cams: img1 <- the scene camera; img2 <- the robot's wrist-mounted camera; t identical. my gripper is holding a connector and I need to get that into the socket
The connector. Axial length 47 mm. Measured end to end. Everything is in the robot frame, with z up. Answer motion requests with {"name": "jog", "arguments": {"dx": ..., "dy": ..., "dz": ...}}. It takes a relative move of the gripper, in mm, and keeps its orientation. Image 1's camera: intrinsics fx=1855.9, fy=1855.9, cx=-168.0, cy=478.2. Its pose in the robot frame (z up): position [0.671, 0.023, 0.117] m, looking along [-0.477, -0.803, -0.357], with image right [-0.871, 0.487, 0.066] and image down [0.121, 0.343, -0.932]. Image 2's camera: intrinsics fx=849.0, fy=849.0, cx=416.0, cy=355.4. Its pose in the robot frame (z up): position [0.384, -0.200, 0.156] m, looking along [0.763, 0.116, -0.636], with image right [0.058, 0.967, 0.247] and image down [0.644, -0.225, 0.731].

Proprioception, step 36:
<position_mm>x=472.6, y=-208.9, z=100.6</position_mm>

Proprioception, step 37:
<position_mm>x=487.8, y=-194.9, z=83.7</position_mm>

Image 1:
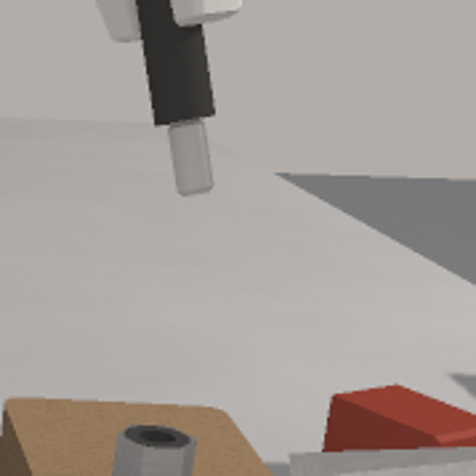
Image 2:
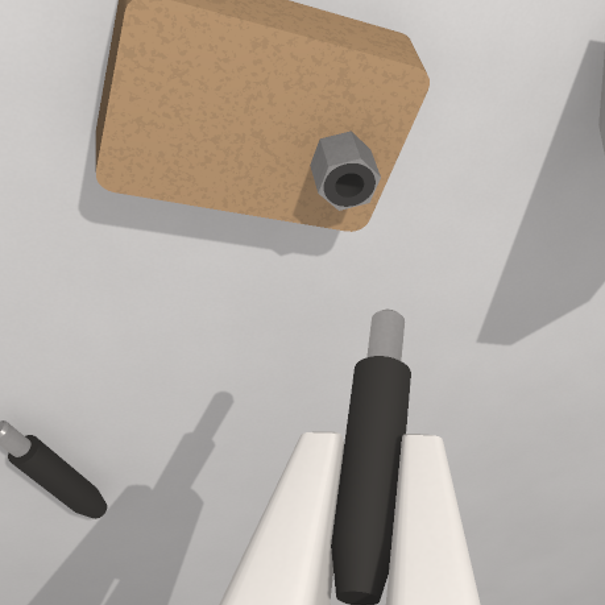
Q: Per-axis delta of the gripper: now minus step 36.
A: x=15.2, y=14.0, z=-16.9
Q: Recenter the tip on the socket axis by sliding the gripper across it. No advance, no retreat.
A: {"name": "jog", "arguments": {"dx": 1.9, "dy": 0.8, "dz": 0.0}}
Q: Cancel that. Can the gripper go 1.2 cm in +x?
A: {"name": "jog", "arguments": {"dx": 12.0, "dy": 0.0, "dz": 0.0}}
